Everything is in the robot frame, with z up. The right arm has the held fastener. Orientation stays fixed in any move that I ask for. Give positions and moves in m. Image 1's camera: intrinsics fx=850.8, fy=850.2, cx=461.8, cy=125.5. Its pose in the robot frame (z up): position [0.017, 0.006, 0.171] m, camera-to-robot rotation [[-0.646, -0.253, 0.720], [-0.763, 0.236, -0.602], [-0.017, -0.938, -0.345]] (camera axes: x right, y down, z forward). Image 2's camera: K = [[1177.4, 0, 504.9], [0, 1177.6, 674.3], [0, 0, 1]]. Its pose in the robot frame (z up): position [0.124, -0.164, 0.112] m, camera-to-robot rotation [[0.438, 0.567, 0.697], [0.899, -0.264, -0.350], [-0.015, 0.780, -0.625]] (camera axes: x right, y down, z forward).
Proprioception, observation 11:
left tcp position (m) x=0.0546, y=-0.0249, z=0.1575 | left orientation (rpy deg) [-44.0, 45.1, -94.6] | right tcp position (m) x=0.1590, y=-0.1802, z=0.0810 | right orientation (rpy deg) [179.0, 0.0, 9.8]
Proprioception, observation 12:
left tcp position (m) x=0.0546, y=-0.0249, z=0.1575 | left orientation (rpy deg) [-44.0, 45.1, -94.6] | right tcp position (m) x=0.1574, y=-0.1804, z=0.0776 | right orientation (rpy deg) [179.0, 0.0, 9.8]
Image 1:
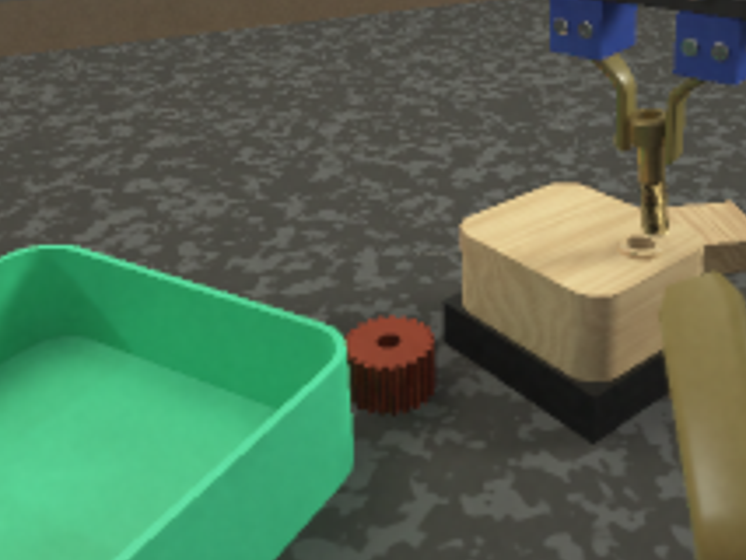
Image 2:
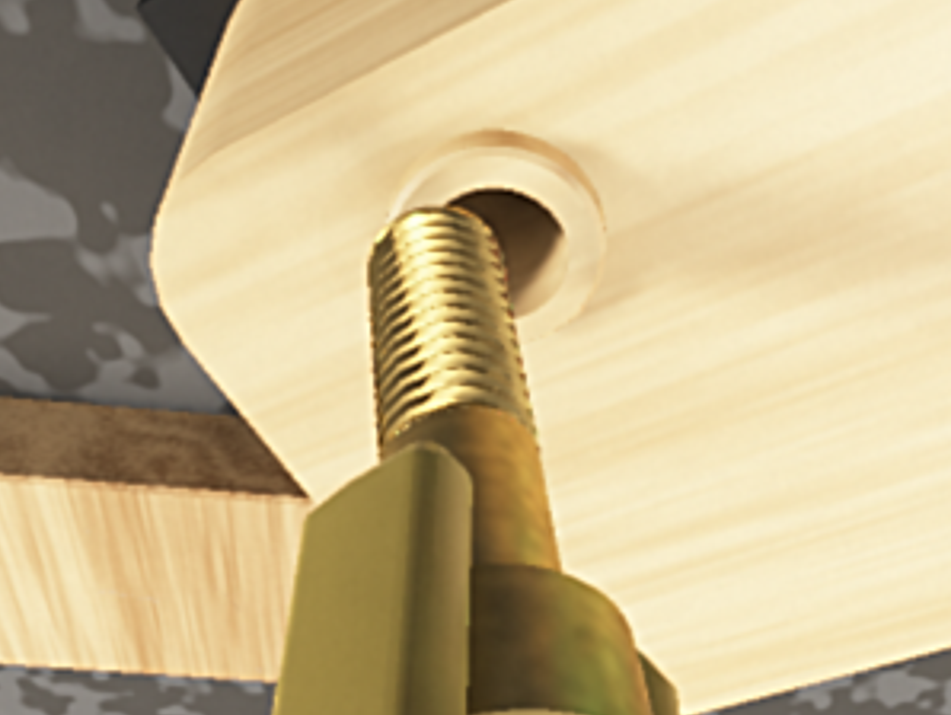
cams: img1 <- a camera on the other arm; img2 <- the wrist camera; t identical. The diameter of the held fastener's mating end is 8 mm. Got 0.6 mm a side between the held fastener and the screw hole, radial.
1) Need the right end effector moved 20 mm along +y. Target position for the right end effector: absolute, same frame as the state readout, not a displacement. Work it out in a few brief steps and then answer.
Now at x=0.1574, y=-0.1804, z=0.0776
Move by x=0.0000, y=0.0200, z=0.0000
x: 0.1574 + 0.0000 = 0.1574
y: -0.1804 + 0.0200 = -0.1604
z: 0.0776 + 0.0000 = 0.0776
=> x=0.1574, y=-0.1604, z=0.0776
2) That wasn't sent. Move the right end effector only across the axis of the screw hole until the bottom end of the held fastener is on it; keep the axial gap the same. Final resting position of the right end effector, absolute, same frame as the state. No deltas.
x=0.1611, y=-0.1785, z=0.0776
